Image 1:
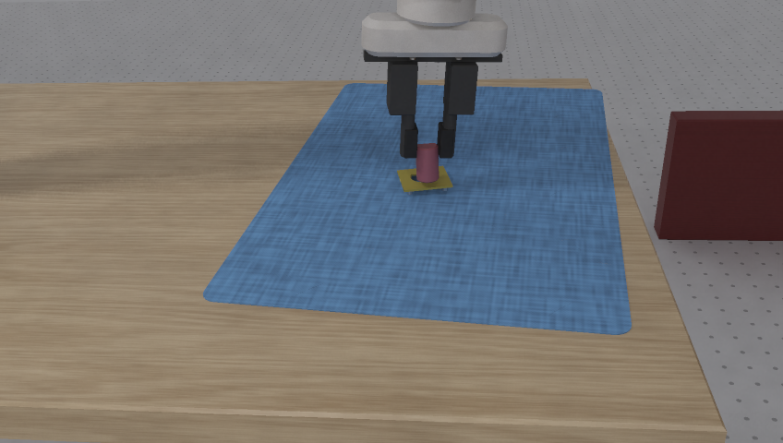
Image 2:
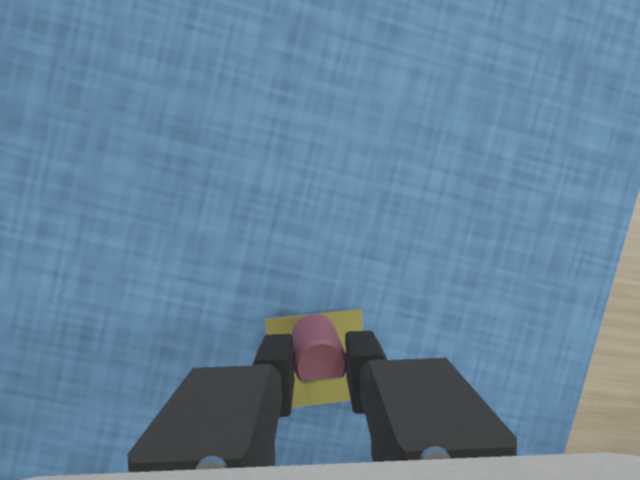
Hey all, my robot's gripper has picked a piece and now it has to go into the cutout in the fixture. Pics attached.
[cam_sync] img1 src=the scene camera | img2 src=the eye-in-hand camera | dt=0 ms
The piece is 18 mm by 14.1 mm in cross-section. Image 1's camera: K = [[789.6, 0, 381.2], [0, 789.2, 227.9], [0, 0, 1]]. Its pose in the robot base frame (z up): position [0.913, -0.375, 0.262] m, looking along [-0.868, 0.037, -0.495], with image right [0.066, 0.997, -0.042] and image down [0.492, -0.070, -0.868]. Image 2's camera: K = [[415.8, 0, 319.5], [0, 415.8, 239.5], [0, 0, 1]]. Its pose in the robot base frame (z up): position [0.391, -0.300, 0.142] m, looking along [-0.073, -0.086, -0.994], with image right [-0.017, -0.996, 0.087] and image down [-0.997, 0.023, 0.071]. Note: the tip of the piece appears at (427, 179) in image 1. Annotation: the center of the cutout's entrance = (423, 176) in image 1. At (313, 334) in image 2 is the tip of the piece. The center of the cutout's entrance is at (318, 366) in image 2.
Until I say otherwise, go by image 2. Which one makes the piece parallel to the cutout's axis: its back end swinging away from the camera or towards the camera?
Towards
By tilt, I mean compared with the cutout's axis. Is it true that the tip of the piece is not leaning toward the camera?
No
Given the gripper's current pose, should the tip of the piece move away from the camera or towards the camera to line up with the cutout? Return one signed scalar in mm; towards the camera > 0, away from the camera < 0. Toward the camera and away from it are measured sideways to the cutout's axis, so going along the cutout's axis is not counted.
-14.9
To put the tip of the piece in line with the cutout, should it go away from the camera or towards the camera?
Away
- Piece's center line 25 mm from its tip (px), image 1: (426, 150)
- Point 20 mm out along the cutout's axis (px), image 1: (422, 154)
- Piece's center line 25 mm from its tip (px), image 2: (320, 360)
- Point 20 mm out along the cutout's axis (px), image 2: (323, 386)
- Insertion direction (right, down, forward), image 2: [-0.09, -0.07, 0.99]
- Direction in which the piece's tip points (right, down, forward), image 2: [-0.10, -0.14, 0.99]
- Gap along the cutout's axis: 4.3 mm
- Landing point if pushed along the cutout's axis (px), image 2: (313, 331)
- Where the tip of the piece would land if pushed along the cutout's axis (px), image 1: (427, 184)
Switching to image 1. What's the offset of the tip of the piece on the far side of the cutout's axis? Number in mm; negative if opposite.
-14.5
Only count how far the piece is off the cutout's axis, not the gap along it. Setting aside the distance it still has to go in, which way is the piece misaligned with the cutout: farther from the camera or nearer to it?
Nearer
